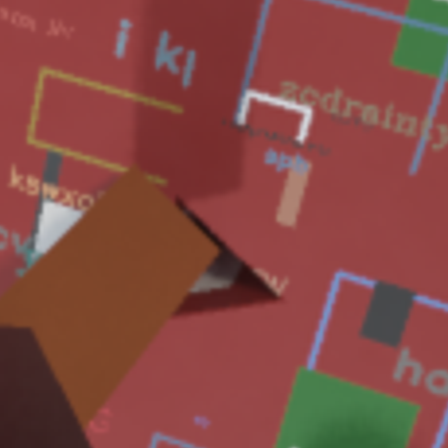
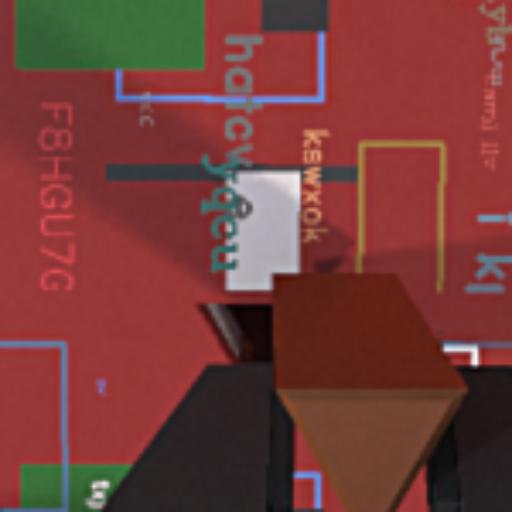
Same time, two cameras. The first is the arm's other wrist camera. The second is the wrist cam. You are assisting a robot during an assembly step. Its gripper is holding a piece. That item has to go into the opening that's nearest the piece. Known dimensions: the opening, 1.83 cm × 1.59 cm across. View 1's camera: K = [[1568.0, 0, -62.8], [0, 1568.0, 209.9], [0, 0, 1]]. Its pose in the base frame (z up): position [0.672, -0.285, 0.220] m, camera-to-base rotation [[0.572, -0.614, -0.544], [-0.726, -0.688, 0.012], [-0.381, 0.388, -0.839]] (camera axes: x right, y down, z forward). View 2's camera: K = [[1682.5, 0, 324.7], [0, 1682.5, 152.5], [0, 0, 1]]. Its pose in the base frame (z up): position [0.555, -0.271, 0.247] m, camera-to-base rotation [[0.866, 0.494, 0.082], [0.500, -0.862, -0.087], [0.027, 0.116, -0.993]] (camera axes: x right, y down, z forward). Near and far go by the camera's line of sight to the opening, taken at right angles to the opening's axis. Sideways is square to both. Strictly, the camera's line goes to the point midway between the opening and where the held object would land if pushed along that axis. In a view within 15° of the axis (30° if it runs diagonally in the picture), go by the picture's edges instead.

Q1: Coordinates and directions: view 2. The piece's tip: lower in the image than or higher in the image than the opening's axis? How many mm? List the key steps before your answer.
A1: Tip at [332, 307], opening at [272, 346]
Gap along the axis ≈ 5.1 mm
Pushed straight in, it lands at [331, 298]
Its miss has a component of 48.0 px toward the top of the picture
Scale that way ≈ 7.96 px/mm
Offset = 48.0 / 7.96 = 6.0 mm
=> Higher, 6.0 mm
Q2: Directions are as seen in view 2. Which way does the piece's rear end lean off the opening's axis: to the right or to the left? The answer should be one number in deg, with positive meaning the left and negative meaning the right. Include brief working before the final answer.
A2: Tip at [332, 307]
50 mm back along its center line: [355, 387]
If it were straight, that would be at [349, 421]
The difference has a component of 5.6 px to the right
At about 11.03 px/mm, that's 5.6 / 11.03 = 0.5 mm
Its rear end leans asin(0.5 / 50) = 1° that way, so its tip points to the left
=> -1
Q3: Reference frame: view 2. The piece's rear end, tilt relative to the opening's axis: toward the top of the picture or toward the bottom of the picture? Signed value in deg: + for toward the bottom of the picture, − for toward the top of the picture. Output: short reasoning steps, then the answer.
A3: Tip at [332, 307]
50 mm back along its center line: [355, 387]
If it were straight, that would be at [349, 421]
The difference has a component of 33.7 px toward the top of the picture
At about 10.77 px/mm, that's 33.7 / 10.77 = 3.1 mm
Its rear end leans asin(3.1 / 50) = 4° that way, so its tip points toward the bottom of the picture
=> -4
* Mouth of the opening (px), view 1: [200, 273]
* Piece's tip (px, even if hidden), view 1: [156, 225]
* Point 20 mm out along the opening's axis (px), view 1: [159, 346]
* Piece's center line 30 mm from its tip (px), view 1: [66, 328]
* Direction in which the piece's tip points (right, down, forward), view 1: [0.44, -0.36, 0.82]
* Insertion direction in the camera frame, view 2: [-0.03, -0.12, 0.99]
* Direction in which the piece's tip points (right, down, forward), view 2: [-0.04, -0.05, 1.00]
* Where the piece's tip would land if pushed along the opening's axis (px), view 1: [166, 209]
